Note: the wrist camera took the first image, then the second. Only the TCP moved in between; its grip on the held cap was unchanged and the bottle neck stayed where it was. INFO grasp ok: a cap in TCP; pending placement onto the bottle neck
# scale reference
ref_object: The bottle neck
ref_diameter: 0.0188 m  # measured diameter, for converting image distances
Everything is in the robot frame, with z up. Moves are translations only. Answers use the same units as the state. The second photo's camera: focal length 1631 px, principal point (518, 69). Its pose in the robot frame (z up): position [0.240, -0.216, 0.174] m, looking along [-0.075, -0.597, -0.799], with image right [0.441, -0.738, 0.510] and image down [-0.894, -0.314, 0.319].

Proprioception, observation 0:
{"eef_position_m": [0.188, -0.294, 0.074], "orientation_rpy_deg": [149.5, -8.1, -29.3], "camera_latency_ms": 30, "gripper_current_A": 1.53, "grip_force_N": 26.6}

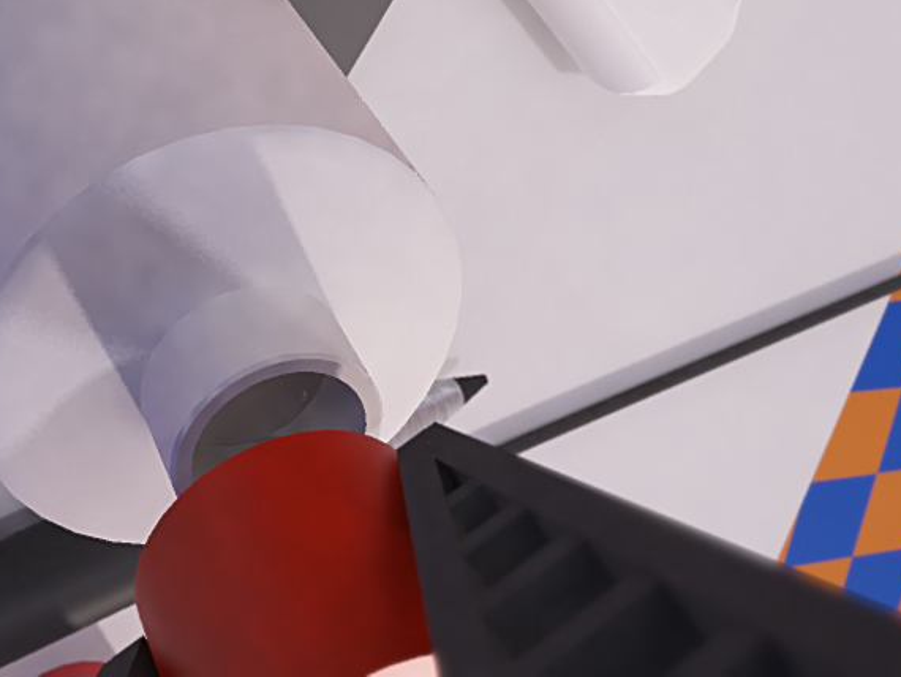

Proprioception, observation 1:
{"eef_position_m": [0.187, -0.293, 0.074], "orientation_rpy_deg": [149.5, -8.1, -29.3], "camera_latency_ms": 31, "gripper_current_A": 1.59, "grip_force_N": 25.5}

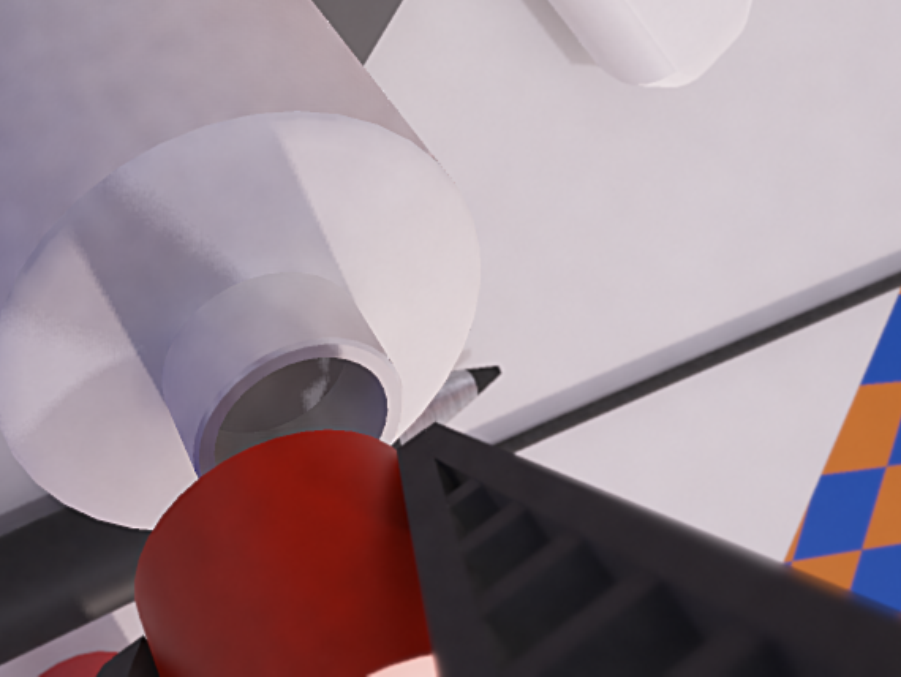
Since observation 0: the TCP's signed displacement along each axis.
[-0.001, 0.001, 0.000]
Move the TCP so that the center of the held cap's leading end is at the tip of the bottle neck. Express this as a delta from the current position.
[0.007, -0.002, -0.007]
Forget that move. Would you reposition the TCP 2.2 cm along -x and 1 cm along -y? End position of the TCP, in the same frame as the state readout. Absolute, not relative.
[0.165, -0.303, 0.074]
